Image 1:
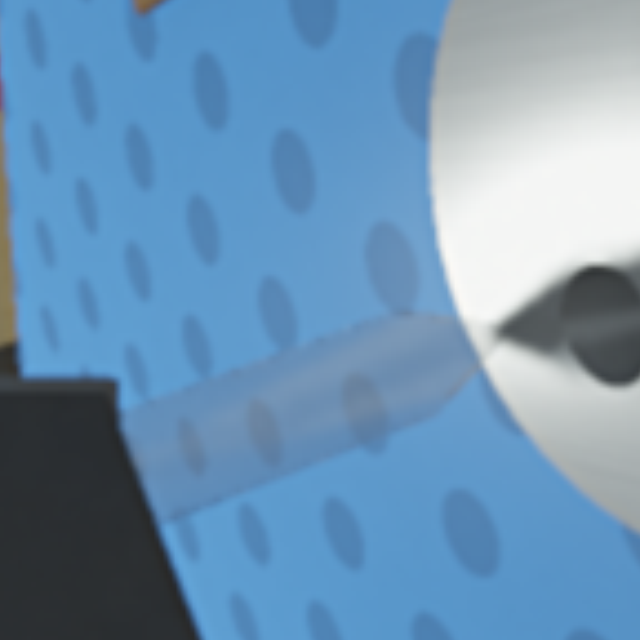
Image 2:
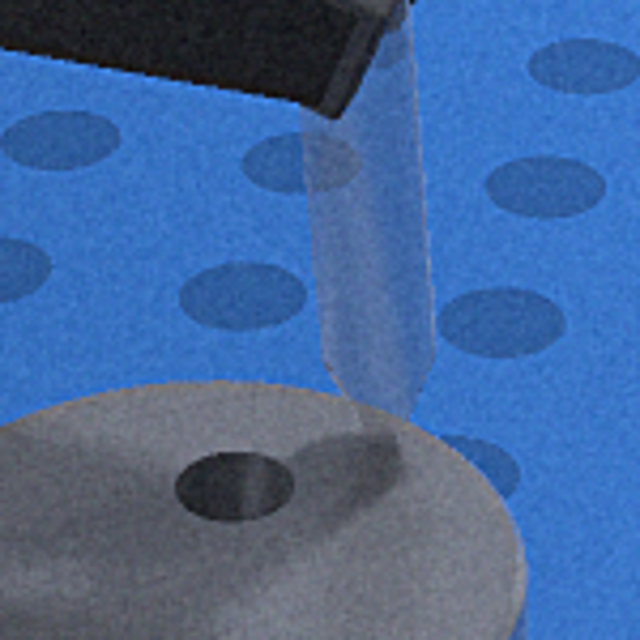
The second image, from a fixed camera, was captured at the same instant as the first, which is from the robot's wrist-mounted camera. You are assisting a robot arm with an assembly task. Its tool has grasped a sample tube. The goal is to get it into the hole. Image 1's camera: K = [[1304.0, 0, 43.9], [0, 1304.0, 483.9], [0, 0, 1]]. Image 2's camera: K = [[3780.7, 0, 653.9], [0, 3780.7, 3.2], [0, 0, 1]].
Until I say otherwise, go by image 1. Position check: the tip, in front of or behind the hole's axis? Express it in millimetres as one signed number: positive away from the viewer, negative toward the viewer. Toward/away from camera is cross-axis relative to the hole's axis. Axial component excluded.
17.1

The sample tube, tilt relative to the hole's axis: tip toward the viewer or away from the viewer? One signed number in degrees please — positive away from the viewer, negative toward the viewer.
2.2

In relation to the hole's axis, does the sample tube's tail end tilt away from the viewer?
no

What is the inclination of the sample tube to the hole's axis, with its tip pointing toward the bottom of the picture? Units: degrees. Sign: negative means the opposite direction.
-3.0

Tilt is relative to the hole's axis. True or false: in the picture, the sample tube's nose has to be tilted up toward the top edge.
False
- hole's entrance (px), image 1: (605, 326)
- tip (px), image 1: (492, 333)
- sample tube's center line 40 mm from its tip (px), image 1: (163, 459)
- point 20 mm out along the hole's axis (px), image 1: (422, 385)
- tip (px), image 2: (386, 438)
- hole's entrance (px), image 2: (234, 486)
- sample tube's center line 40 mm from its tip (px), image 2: (358, 103)
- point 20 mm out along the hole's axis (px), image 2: (229, 322)
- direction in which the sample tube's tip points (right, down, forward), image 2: [0.04, 0.89, 0.46]
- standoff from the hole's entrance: 0.2 mm
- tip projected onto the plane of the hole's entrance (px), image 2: (386, 440)
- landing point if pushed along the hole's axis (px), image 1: (494, 332)
